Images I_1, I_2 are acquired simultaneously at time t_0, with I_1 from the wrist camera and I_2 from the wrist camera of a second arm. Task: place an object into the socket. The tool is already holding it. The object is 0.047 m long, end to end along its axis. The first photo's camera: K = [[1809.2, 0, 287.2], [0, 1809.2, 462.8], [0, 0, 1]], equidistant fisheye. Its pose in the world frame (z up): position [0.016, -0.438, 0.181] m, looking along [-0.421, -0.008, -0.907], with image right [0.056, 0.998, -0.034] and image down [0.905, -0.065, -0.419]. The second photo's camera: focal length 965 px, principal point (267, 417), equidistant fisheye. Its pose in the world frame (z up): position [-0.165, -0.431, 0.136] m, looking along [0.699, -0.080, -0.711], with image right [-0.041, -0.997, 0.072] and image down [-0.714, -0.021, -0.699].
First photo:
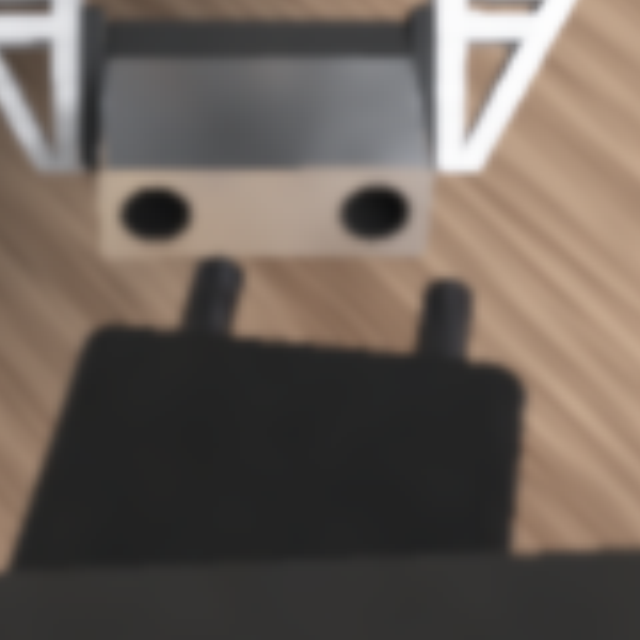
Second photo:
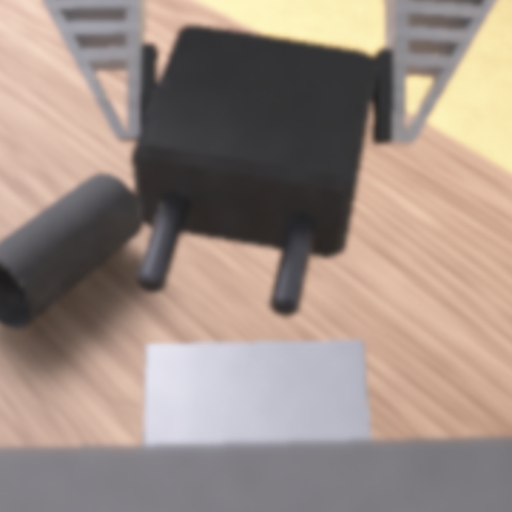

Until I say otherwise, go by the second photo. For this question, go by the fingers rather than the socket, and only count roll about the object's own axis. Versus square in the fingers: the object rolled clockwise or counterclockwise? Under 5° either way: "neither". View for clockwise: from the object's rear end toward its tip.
neither

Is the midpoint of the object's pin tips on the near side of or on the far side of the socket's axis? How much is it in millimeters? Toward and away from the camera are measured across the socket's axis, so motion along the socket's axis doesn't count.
Near side, 0.4 mm

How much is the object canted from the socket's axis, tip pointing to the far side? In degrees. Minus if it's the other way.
-1

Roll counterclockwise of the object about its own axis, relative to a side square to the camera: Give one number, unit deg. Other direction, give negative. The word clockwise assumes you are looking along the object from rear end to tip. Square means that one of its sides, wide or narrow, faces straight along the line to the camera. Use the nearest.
-8

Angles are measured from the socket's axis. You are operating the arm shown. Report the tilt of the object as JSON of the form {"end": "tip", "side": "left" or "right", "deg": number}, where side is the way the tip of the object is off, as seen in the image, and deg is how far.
{"end": "tip", "side": "left", "deg": 12}

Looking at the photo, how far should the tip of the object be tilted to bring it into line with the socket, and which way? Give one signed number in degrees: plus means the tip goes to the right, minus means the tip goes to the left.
12°
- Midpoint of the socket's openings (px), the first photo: (265, 213)
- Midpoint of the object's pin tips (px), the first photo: (334, 281)
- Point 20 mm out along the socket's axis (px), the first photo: (276, 373)
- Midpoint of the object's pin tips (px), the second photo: (216, 298)
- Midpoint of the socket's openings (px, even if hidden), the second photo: (255, 360)
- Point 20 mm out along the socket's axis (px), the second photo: (253, 240)
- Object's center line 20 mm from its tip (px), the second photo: (244, 190)
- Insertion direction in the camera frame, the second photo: [0.02, 0.90, -0.44]
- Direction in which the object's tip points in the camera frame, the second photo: [-0.18, 0.87, -0.45]
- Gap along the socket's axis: 9.7 mm
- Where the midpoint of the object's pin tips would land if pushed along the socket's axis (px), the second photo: (216, 358)
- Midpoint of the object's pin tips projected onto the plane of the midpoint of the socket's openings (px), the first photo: (326, 208)
